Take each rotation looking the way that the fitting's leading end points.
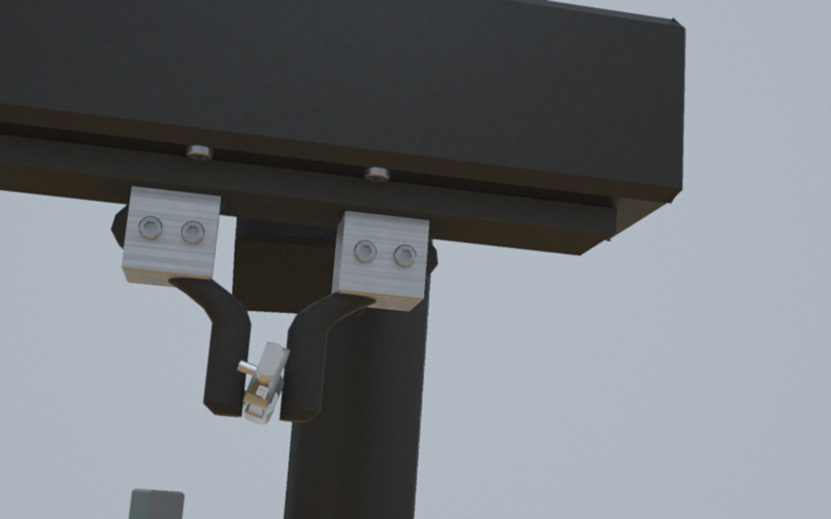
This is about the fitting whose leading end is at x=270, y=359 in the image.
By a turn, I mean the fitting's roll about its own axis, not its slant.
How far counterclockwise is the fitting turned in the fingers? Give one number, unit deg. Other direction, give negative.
16.2
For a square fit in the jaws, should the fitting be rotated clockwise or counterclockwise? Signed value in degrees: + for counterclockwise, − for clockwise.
-16.2
